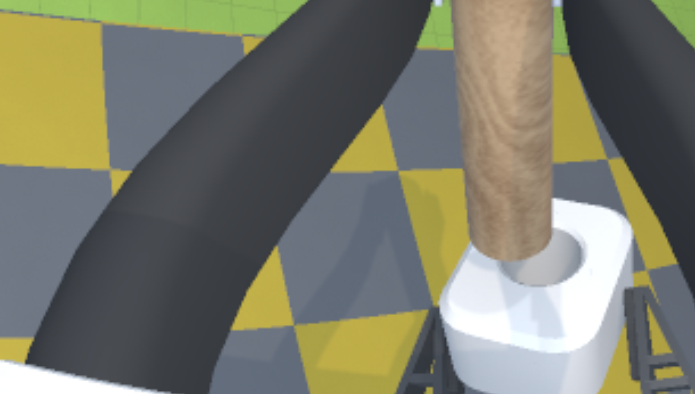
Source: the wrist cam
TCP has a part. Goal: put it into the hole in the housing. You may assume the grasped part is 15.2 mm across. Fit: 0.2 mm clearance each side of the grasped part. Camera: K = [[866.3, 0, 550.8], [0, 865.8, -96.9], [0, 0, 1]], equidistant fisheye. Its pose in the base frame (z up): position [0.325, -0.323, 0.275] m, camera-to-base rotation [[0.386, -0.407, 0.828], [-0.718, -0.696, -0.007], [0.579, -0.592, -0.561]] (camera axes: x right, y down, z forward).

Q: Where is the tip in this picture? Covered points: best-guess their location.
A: (510, 237)
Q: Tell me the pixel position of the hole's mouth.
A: (541, 252)
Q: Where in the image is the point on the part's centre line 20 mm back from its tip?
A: (507, 157)
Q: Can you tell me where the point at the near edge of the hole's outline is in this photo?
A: (545, 282)
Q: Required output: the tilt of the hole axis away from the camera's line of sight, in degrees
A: 42
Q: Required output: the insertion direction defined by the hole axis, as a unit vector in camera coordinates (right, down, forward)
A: [0.06, 0.91, 0.42]
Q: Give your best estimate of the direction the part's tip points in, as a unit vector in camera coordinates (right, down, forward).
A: [0.00, 0.90, 0.43]
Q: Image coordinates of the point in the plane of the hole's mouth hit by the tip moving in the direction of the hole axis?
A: (514, 264)
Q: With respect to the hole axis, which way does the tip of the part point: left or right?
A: left
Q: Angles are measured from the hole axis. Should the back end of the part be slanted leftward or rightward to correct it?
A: It should be slanted leftward.
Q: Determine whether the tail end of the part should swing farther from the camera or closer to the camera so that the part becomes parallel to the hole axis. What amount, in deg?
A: 1° farther
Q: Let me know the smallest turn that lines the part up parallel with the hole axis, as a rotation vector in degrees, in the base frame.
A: [-4, 0, 0]
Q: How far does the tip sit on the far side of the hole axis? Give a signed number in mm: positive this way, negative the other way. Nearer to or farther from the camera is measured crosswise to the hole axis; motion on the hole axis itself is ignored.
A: -2
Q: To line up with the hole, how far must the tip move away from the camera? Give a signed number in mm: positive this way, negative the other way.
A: 2
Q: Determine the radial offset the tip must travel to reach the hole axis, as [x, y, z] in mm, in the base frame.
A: [4.7, -2.4, 2.3]
